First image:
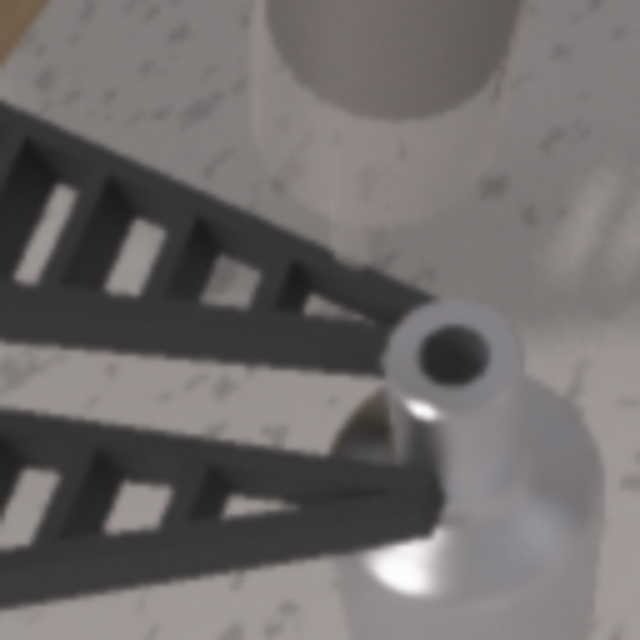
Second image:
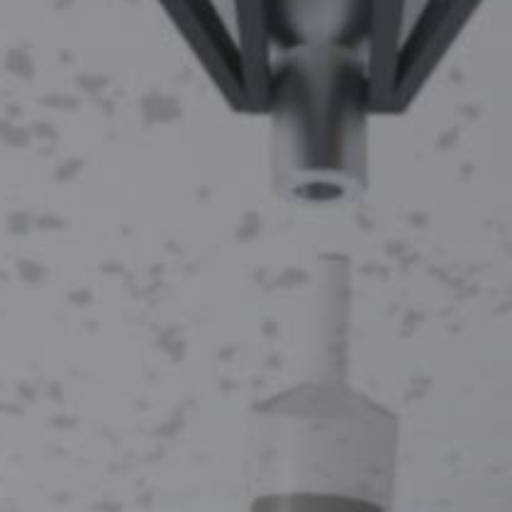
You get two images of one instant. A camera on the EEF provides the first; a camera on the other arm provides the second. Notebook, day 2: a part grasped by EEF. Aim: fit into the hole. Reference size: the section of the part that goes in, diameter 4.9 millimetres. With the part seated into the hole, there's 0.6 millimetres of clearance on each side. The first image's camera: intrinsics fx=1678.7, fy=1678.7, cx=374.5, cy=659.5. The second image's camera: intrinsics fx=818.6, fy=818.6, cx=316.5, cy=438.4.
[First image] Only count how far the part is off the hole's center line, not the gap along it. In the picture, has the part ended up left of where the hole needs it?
Yes
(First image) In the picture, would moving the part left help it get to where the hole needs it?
No
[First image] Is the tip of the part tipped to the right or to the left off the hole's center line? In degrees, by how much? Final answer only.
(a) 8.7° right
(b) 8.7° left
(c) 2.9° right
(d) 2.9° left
b
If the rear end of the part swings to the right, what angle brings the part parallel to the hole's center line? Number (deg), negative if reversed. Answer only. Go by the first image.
-8.7
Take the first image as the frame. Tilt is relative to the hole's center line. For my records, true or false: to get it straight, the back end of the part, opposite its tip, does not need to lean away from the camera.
False
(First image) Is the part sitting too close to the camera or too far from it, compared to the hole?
Too far
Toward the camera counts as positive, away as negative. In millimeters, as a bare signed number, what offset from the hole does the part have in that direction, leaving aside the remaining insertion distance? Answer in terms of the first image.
-4.4
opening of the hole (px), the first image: (453, 355)
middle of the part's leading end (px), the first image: (356, 245)
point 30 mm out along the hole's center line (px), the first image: (438, 106)
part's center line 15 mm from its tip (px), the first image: (372, 135)
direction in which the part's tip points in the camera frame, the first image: [-0.08, 0.28, 0.96]
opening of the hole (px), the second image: (319, 191)
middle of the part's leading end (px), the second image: (333, 256)
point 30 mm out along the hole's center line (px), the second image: (320, 439)
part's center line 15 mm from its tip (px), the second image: (324, 392)
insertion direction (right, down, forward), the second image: [0.00, -1.00, 0.06]
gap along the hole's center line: 10.3 mm
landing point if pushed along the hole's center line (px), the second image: (332, 164)
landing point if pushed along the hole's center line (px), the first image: (367, 320)
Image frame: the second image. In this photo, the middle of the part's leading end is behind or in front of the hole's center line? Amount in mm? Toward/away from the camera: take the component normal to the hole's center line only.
8.0 mm in front
